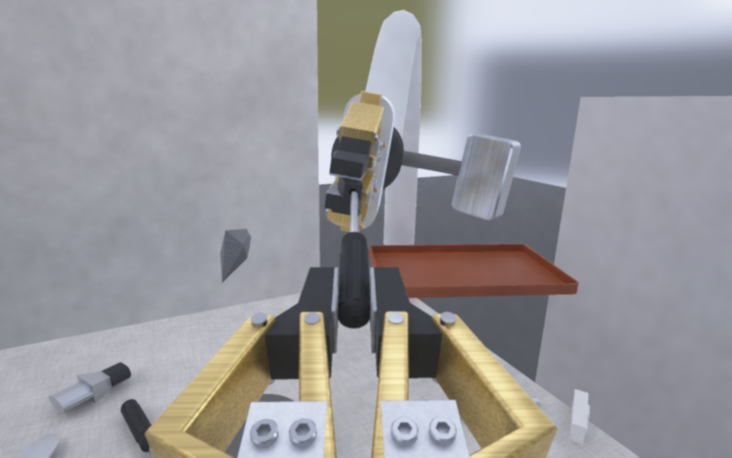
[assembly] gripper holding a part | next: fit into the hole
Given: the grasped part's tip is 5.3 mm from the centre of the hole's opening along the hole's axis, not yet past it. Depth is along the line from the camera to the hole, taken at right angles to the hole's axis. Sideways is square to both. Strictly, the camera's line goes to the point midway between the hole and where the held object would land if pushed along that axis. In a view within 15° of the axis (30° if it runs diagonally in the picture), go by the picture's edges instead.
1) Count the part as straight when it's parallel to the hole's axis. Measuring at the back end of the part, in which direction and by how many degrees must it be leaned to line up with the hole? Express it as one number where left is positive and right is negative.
-13°

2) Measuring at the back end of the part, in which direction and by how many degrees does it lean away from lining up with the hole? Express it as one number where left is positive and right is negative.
+13°

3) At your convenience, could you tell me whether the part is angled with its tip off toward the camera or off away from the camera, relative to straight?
Toward

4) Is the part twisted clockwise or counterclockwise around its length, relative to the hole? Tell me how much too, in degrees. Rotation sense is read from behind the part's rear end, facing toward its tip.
Unclear from this view: probably between 8° counterclockwise and 43° counterclockwise. A closer look or another angle would help.

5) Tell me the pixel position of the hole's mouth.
(352,192)

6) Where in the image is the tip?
(354,194)

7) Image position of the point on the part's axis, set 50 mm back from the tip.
(354,245)

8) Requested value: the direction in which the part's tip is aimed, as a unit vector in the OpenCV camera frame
[-0.02, -0.50, 0.86]

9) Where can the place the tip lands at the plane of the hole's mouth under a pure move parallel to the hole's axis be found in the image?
(352,191)
